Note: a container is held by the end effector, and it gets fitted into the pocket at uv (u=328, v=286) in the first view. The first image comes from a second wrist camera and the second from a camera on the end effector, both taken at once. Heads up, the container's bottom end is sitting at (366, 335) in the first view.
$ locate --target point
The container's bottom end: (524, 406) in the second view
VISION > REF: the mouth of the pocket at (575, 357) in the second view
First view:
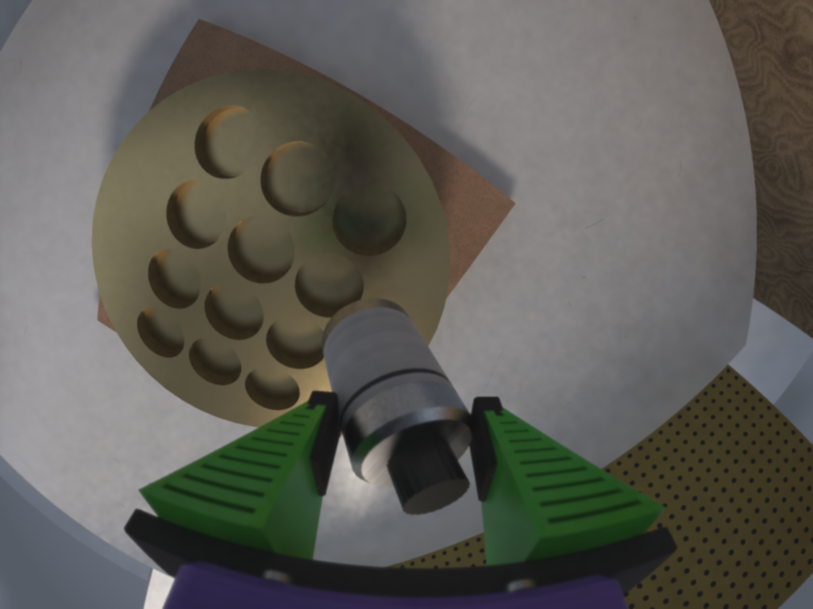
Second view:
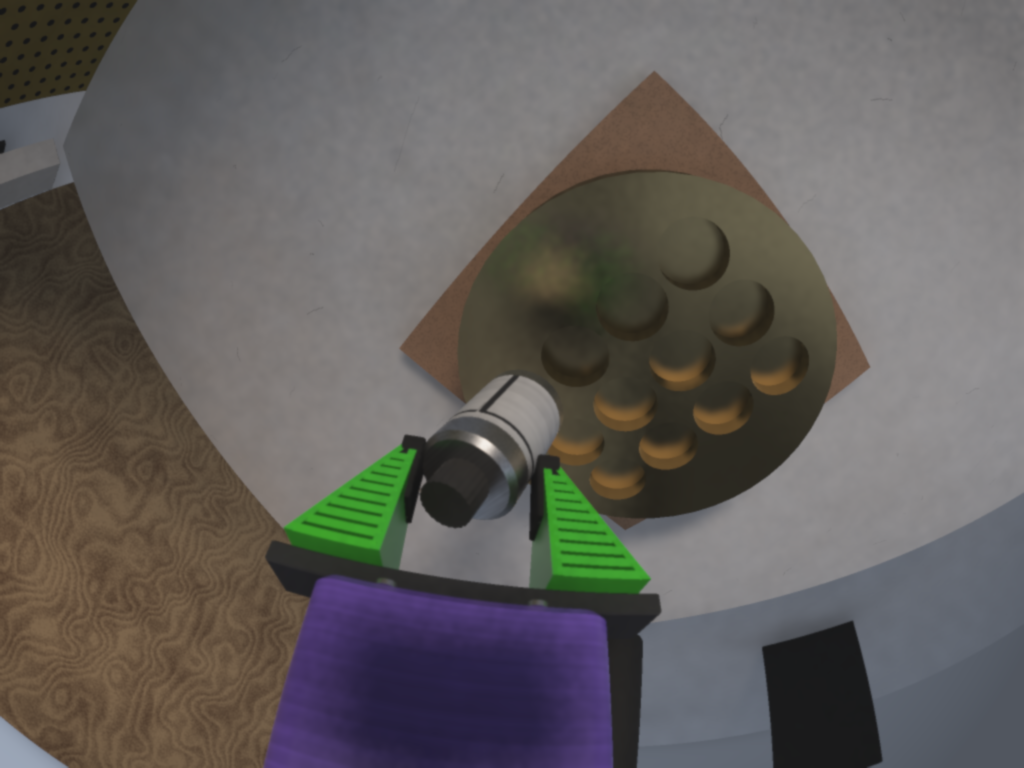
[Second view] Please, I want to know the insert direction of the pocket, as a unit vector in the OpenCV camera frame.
[0.19, -0.51, 0.84]
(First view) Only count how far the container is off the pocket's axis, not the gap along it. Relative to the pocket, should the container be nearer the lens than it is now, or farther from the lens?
Farther
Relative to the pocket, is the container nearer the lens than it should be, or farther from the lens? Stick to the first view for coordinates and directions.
Nearer
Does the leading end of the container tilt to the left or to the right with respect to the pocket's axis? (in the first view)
left
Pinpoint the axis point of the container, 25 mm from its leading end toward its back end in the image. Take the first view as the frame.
(386, 384)
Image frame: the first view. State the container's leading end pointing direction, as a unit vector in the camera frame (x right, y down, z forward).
[-0.33, -0.51, 0.80]
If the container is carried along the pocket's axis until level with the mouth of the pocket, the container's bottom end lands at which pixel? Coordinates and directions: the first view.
(363, 283)
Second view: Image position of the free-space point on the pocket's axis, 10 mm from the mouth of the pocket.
(573, 367)
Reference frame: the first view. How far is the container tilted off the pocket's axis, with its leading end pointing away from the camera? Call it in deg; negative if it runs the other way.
-4
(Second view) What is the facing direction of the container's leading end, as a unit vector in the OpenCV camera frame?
[0.37, -0.38, 0.85]
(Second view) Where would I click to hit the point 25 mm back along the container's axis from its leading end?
(499, 437)
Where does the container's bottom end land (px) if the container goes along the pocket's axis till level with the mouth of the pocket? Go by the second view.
(541, 352)
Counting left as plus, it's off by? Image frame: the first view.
-17 mm
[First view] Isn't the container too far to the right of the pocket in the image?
Yes
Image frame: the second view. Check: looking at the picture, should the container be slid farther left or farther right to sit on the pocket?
Farther right
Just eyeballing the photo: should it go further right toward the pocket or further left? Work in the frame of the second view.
It should go further right.
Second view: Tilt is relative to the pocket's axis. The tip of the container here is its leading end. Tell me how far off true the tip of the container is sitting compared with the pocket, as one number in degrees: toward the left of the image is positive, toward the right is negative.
-11°
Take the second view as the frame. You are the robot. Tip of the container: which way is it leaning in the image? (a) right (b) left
a
